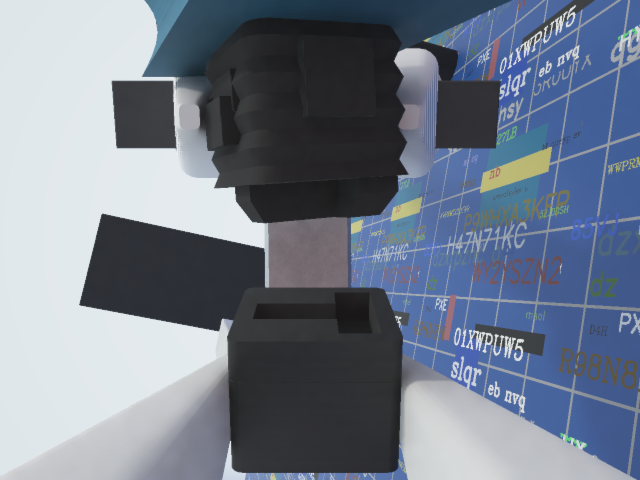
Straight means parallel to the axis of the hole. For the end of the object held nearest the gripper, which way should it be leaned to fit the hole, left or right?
right
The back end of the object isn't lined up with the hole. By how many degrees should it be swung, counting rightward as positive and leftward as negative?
+4°
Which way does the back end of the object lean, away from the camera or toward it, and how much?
Away from the camera, 7 degrees.
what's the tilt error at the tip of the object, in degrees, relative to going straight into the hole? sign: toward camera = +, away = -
+7°
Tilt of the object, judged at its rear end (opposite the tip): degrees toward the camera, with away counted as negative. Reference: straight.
-7°
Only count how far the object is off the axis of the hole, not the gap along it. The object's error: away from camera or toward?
Toward the camera.
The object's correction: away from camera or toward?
Away from the camera.
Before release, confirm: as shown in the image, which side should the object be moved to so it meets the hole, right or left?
Right
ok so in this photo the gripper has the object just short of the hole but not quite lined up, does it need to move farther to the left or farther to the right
farther to the right
